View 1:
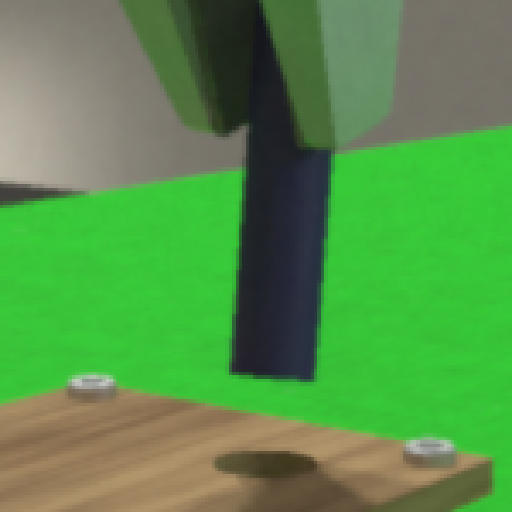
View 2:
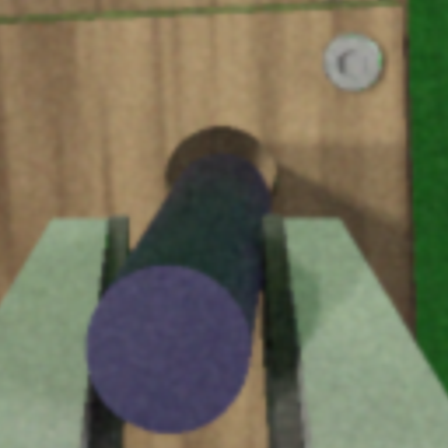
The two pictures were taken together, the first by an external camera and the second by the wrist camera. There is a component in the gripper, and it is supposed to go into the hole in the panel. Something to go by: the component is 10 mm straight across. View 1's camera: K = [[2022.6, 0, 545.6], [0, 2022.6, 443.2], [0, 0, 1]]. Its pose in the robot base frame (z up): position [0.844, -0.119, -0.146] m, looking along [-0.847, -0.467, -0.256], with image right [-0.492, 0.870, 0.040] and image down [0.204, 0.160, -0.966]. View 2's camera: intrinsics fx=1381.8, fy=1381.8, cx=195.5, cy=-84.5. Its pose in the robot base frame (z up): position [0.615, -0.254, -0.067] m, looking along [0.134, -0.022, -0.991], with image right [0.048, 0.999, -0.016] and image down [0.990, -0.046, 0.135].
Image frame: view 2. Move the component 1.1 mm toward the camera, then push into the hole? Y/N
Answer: No. That move goes the wrong way. Swing the component's back end 3.4 deg right and 10.6 deg away from the camera, pivoting on its tip. Move the component 1.1 mm away from the camera. Then guide it straight in.
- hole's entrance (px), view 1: [265, 463]
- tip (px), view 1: [272, 377]
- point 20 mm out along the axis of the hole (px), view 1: [266, 292]
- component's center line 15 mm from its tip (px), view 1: [282, 246]
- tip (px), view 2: [221, 203]
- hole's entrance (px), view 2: [221, 180]
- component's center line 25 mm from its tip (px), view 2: [203, 251]
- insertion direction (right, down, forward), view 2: [0.02, -0.14, 0.99]
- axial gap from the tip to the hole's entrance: 10.0 mm
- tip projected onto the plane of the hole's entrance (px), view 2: [221, 171]
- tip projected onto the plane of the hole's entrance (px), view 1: [271, 461]
